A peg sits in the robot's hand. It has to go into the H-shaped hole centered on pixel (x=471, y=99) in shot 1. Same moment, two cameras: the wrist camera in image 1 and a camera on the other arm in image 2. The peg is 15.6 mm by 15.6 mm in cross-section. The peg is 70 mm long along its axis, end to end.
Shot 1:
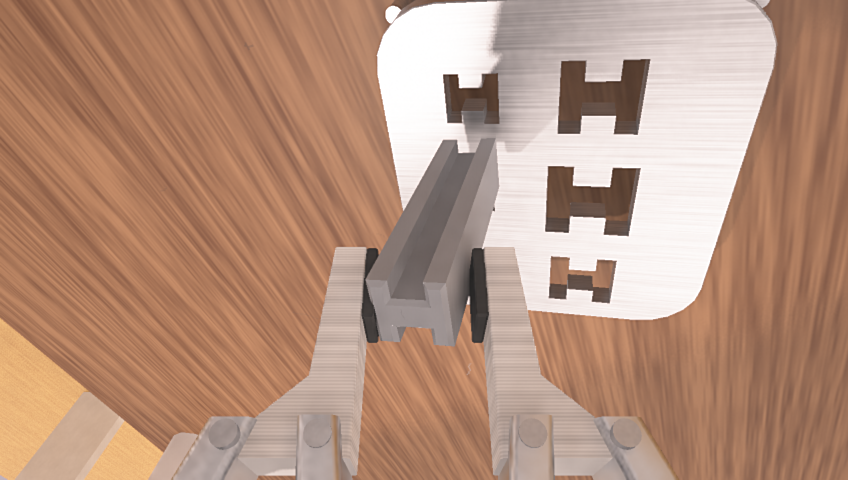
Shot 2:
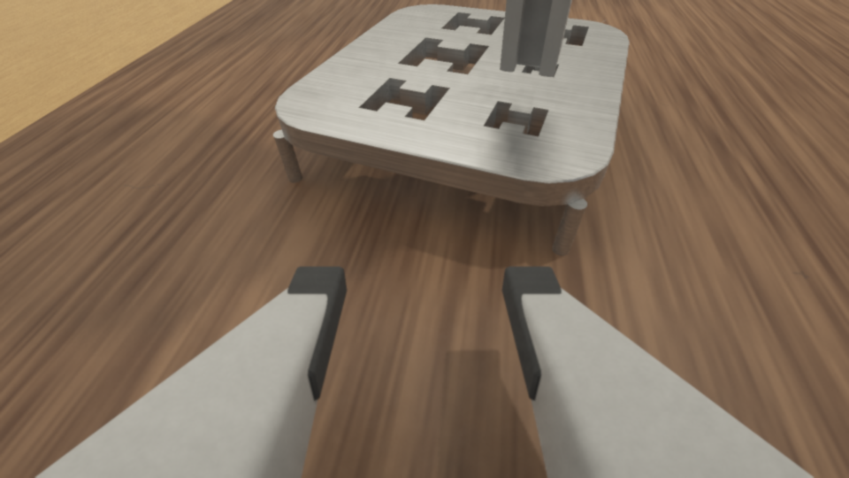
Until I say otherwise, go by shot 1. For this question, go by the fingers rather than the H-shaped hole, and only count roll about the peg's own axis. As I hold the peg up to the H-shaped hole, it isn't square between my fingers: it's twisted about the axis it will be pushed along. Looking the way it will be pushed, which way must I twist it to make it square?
Clockwise

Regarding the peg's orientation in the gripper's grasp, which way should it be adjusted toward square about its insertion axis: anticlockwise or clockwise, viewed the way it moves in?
Clockwise

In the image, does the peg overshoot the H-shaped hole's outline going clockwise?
No.

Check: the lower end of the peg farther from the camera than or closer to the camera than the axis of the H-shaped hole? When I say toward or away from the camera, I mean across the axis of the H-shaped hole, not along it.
Farther

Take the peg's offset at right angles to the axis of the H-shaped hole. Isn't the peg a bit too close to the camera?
No

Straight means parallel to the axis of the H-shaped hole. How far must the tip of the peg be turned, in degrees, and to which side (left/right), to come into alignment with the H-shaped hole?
3.2 degrees, left

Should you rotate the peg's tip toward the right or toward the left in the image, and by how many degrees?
Toward the left, 3.2°

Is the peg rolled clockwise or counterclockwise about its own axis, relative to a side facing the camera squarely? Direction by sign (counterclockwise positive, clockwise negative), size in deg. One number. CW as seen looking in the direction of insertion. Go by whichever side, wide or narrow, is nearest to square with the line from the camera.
25.1

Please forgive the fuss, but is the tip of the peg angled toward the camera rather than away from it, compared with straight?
No

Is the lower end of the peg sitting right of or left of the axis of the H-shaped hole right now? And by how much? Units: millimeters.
5.5 mm right

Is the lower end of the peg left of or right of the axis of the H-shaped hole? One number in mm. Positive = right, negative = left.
5.5

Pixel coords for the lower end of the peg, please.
(472, 162)

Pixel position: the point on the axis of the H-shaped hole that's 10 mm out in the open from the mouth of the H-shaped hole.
(465, 116)

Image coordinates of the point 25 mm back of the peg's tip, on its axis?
(455, 202)

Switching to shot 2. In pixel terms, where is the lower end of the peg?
(530, 61)

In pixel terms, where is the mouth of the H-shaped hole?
(516, 117)

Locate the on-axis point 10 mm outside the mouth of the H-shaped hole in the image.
(522, 85)

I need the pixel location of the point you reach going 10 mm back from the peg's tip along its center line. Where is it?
(536, 27)

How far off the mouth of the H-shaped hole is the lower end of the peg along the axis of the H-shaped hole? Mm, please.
10.6 mm

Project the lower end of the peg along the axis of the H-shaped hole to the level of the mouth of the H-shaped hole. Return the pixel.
(524, 94)

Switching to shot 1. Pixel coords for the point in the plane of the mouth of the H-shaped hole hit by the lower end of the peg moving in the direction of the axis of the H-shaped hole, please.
(477, 143)

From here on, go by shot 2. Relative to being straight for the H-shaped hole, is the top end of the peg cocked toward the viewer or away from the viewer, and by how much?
Toward the viewer, 8.7°

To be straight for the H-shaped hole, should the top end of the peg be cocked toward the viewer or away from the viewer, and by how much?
Away from the viewer, 8.7°

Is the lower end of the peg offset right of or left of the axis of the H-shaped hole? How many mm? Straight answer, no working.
1.2 mm right

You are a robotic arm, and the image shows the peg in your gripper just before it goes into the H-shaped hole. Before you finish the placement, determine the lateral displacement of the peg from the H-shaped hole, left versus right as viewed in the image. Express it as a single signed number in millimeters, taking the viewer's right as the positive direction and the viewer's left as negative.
+1.2 mm
